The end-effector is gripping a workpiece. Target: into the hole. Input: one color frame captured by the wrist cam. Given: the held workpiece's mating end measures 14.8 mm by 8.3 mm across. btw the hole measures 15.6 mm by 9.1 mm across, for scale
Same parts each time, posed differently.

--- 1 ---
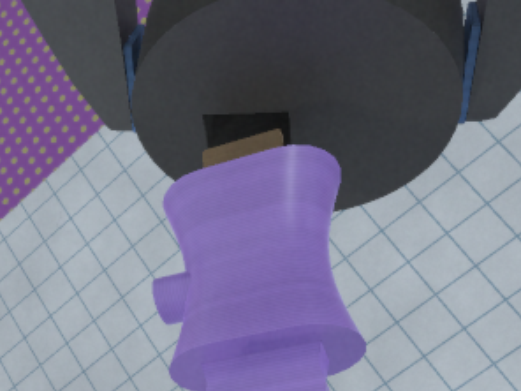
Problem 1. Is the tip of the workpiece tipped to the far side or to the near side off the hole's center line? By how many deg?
3° to the far side
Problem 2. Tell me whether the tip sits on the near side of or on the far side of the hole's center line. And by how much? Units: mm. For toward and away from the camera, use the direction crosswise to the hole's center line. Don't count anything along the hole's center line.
1.6 mm to the far side
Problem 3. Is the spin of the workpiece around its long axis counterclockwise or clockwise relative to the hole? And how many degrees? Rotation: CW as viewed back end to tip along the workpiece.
11° counterclockwise
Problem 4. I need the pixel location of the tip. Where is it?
[246, 153]
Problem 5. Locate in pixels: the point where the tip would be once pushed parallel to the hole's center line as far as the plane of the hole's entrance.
[248, 137]

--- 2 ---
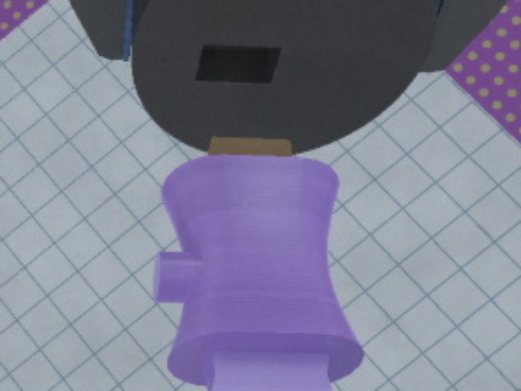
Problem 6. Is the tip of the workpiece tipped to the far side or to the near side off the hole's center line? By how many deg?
0°
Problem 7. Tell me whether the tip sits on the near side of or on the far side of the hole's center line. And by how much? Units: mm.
0.0 mm
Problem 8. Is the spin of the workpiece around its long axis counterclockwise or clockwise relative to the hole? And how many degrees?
0°
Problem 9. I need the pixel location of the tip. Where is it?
[245, 153]
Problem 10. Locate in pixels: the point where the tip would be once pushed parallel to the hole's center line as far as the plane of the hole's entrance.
[238, 65]

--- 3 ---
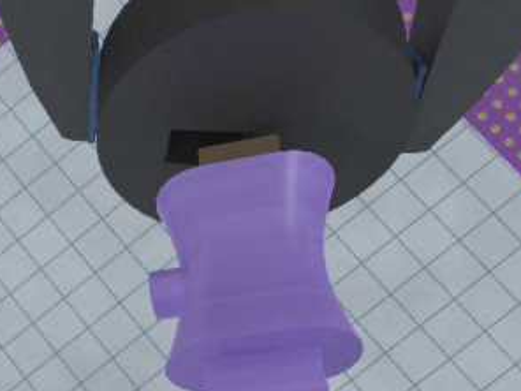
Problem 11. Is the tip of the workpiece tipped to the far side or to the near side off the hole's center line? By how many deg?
1° to the far side
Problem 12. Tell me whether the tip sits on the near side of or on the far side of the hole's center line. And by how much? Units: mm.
1.7 mm to the far side
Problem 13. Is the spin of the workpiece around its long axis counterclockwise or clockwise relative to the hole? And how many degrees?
17° counterclockwise
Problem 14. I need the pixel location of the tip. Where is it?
[239, 155]
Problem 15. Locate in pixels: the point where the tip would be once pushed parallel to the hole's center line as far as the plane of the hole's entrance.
[239, 151]

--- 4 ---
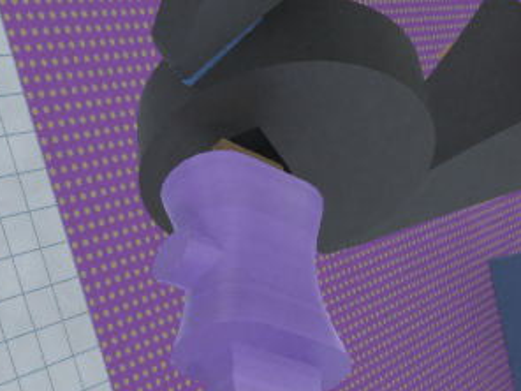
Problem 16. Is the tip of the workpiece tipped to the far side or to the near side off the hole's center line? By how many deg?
3° to the far side
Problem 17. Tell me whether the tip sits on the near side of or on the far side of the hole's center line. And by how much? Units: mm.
4.5 mm to the near side
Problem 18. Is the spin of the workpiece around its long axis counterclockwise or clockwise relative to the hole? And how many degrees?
25° counterclockwise
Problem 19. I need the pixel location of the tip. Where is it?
[238, 164]
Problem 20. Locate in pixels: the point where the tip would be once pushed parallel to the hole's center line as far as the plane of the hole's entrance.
[237, 146]

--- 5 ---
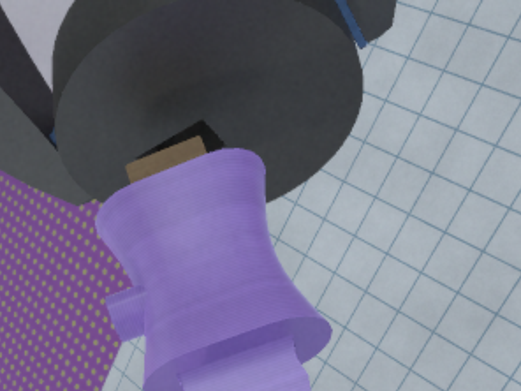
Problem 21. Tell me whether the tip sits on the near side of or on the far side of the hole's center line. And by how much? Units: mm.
6.1 mm to the near side
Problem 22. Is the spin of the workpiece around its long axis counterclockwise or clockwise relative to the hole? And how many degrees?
21° clockwise
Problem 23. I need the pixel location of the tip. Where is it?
[166, 163]
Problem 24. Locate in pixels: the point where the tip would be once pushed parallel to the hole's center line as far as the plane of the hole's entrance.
[162, 133]

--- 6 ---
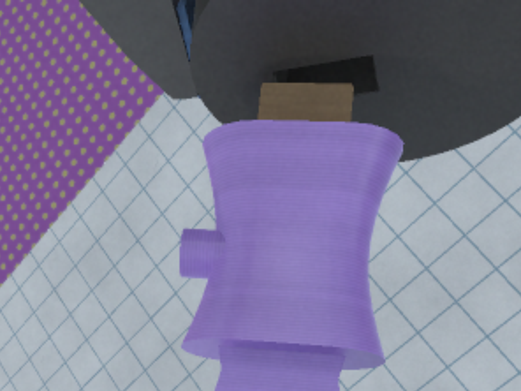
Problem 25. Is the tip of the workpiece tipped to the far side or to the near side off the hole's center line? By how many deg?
9° to the near side
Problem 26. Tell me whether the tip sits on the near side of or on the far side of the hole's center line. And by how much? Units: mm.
1.3 mm to the far side
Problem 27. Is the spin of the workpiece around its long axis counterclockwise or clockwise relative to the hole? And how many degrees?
15° clockwise
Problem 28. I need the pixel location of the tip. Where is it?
[305, 95]
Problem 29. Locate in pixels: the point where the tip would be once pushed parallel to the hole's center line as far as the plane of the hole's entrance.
[306, 87]

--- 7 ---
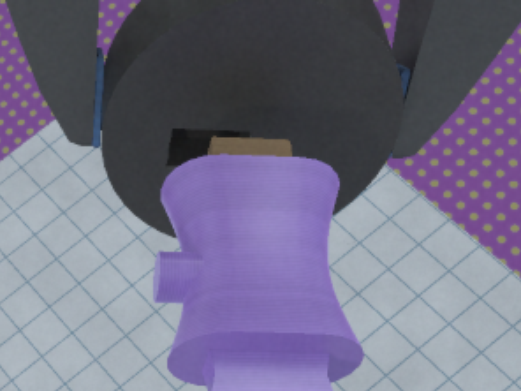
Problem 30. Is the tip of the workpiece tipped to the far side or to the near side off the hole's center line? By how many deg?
9° to the near side
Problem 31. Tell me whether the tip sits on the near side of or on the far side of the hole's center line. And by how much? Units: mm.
4.0 mm to the near side
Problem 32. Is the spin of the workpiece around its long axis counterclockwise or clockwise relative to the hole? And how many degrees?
0°
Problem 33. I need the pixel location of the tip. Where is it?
[245, 153]
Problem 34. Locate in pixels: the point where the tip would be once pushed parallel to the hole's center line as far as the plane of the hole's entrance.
[241, 126]

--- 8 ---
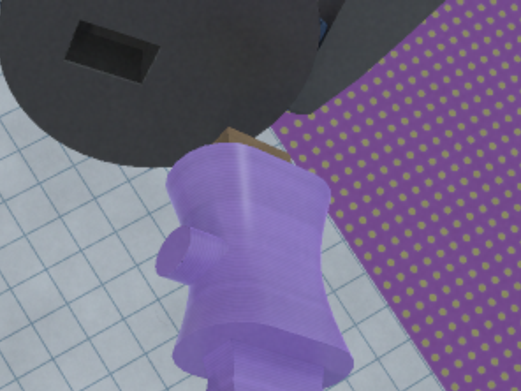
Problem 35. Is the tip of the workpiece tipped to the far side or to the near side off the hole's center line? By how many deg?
2° to the near side
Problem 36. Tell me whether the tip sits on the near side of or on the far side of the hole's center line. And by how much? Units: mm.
13.8 mm to the far side
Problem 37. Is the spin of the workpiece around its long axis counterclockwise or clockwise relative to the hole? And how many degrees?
10° clockwise
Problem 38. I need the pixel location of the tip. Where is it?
[245, 153]
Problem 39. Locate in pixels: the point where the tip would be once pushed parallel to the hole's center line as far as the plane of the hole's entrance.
[243, 105]
